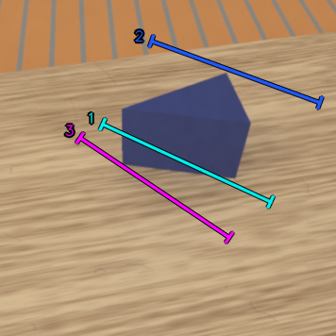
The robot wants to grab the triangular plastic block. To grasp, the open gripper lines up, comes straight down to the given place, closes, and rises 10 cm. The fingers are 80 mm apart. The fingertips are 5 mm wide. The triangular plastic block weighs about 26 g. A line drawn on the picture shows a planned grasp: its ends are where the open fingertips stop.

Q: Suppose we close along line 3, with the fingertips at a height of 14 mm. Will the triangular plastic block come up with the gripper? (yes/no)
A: no
